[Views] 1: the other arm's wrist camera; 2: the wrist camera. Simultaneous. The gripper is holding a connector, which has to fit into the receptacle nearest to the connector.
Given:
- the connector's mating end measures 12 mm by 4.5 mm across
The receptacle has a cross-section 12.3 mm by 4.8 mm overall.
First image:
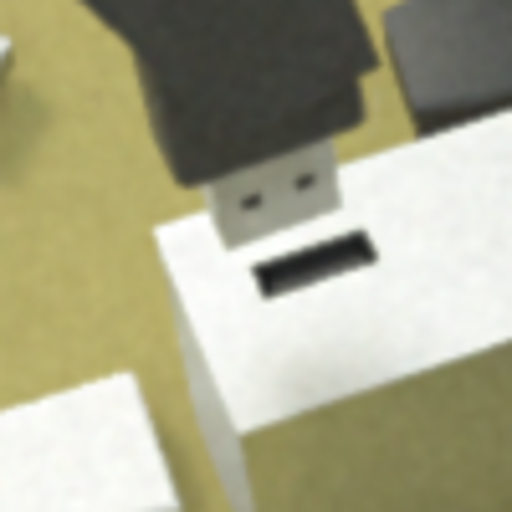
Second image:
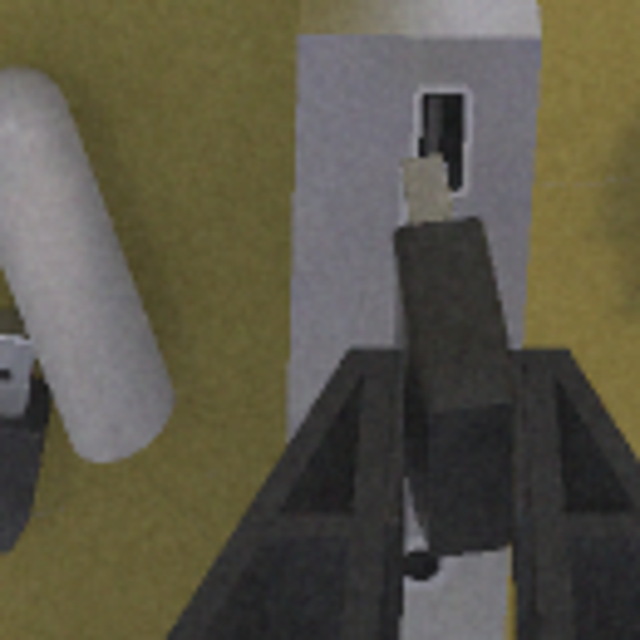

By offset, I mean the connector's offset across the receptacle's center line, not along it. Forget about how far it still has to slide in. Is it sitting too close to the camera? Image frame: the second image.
Yes

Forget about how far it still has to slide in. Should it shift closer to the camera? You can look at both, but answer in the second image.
No

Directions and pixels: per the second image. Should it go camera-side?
No.

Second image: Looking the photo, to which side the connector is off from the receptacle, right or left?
Left

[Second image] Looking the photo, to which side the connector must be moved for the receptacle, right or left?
Right

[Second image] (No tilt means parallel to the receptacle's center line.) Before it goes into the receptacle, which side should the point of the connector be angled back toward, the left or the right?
It should be angled back toward the right.

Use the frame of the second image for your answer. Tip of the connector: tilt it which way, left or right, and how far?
6° to the right

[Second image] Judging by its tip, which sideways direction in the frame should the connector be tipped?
Right
